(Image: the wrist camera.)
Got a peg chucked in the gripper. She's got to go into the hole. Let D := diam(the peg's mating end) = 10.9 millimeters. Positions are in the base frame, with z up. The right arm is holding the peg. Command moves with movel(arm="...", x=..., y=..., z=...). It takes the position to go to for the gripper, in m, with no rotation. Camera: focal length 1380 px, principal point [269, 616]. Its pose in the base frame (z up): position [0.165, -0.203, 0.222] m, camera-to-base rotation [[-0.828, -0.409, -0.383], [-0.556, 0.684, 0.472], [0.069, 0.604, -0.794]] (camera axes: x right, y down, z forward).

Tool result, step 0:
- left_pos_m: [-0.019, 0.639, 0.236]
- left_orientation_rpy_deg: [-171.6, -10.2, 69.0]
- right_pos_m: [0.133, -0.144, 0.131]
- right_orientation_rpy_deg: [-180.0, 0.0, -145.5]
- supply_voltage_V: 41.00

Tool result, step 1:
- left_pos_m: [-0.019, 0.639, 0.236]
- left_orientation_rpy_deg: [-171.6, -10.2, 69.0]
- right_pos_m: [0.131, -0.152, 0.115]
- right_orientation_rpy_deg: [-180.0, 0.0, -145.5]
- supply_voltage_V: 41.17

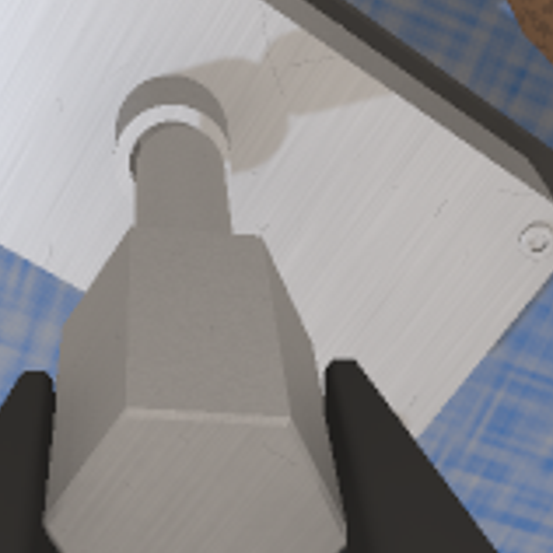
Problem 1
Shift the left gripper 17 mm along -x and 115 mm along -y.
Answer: movel(arm="left", x=-0.036, y=0.524, z=0.236)
